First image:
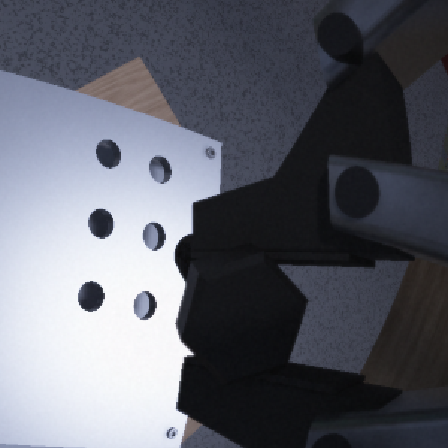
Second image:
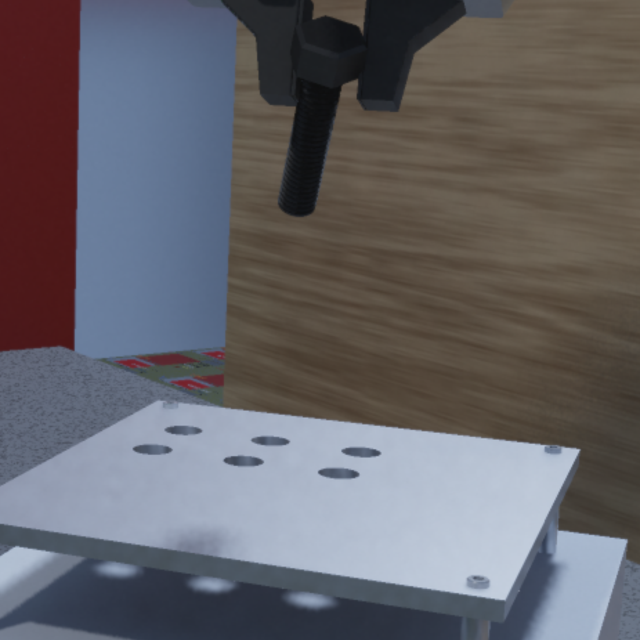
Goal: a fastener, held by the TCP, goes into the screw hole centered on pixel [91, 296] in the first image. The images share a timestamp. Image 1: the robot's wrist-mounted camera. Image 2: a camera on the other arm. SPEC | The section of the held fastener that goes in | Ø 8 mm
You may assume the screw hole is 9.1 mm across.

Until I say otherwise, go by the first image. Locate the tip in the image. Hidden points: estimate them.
(194, 254)
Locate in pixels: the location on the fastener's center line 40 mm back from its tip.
(245, 320)
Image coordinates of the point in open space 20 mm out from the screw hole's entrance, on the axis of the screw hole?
(127, 300)
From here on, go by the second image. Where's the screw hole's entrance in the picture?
(338, 473)
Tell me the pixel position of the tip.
(296, 205)
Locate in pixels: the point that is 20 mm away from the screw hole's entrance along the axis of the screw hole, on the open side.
(343, 382)
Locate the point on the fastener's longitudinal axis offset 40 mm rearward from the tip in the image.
(330, 38)
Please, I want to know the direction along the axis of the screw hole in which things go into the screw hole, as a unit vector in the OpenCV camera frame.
[-0.03, 0.98, 0.19]
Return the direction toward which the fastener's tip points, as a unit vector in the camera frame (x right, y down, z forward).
[-0.11, 0.71, 0.70]
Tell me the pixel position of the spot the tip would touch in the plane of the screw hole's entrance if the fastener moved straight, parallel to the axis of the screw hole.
(284, 481)
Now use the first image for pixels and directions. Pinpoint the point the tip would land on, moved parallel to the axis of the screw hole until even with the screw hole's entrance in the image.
(61, 259)
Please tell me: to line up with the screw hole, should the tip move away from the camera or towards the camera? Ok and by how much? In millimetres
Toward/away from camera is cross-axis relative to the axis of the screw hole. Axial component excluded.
Away, 10.0 mm
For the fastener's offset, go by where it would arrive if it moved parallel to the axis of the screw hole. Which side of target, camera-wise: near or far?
Near.
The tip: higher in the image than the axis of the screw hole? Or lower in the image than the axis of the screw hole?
Higher
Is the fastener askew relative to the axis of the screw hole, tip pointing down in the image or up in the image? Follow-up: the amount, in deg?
Up, 12 degrees
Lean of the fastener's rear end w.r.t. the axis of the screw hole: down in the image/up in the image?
Down
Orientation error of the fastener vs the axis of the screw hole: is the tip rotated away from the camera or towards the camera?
Away
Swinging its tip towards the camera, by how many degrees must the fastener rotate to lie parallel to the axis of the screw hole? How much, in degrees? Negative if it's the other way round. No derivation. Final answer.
32
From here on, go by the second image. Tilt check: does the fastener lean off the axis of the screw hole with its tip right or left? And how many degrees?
Left, 8 degrees
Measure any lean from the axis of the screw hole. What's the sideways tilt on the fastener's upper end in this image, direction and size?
Right, 8°
